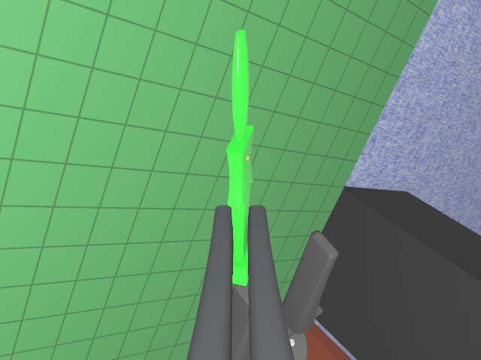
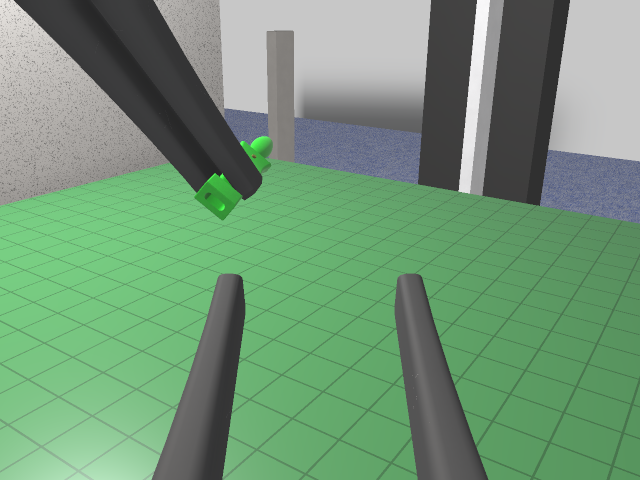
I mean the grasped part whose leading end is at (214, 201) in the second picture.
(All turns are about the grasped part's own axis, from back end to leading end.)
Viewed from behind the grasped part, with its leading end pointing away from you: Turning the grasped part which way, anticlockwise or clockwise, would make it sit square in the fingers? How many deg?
anticlockwise, 14°
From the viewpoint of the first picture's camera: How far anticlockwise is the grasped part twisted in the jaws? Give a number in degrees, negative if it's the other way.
-14
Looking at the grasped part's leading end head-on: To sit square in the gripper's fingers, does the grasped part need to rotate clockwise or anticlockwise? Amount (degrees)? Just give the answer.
clockwise, 14°
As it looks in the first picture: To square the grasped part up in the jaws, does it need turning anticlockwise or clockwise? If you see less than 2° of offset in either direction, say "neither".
anticlockwise
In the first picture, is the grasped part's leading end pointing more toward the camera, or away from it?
away
